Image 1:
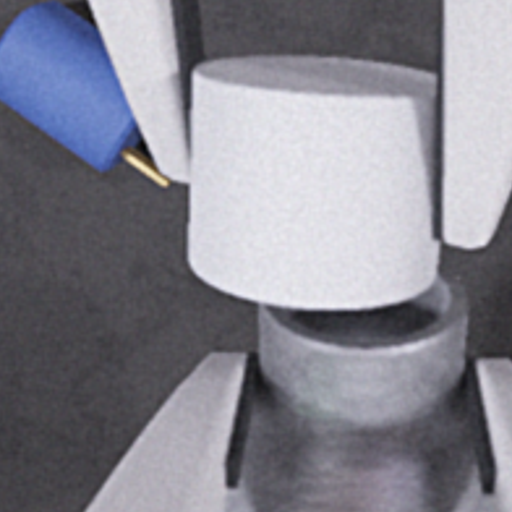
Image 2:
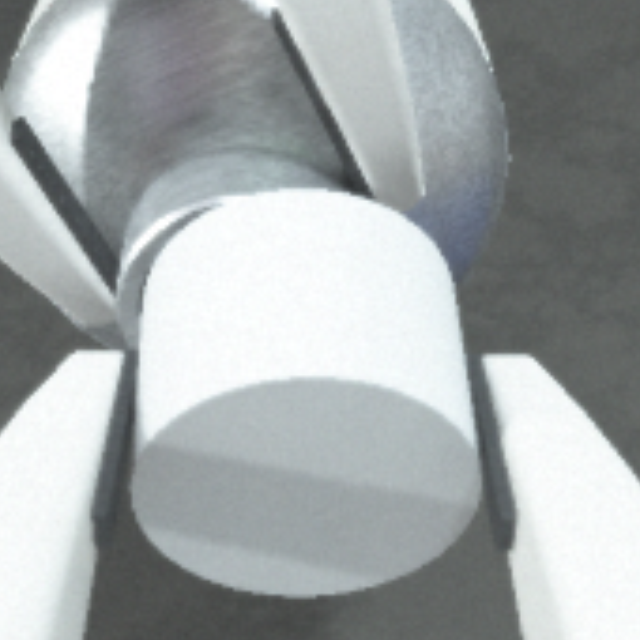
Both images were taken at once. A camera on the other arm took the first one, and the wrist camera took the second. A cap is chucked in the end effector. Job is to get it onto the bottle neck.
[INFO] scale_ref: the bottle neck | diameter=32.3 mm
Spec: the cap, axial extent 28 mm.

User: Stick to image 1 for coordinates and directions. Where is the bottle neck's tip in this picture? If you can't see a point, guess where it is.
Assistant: [363, 291]
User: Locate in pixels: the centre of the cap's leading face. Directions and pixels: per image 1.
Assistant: [313, 261]
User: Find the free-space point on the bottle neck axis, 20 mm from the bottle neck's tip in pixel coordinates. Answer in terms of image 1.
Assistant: [367, 172]
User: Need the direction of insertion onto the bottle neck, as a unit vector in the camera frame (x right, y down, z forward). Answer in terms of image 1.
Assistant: [-0.01, 0.76, 0.64]
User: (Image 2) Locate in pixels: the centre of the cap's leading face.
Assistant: [299, 308]
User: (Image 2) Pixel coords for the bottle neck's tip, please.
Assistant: [245, 312]
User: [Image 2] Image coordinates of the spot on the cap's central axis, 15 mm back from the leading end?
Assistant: [302, 403]
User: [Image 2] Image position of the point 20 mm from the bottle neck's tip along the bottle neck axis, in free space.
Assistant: [242, 411]
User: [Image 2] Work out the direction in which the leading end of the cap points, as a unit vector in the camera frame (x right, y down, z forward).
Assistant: [-0.01, -0.78, 0.62]
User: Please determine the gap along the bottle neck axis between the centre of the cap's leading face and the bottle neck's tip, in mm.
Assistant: 5.8
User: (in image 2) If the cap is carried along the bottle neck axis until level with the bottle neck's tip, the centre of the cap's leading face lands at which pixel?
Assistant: [298, 282]
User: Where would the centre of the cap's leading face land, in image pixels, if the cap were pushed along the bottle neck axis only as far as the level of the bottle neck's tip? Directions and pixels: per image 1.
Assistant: [313, 295]
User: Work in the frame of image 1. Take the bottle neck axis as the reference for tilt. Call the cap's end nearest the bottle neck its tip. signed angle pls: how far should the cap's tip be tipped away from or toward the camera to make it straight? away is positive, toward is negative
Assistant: +10°
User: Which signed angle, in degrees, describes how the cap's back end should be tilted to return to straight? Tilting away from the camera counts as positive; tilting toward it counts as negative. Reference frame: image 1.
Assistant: -10°
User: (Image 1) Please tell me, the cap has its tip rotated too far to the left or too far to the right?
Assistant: Too far to the left.
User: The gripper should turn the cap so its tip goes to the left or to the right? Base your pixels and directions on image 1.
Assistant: So the tip goes to the right.
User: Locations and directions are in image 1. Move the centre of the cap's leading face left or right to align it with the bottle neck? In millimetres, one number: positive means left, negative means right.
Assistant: -7.7
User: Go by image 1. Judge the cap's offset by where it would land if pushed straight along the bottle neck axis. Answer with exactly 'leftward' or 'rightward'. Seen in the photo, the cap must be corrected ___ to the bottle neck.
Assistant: rightward
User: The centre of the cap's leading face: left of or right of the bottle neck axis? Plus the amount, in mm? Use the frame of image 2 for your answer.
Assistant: 6.4 mm right
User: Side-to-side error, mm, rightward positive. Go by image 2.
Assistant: 6.4 mm
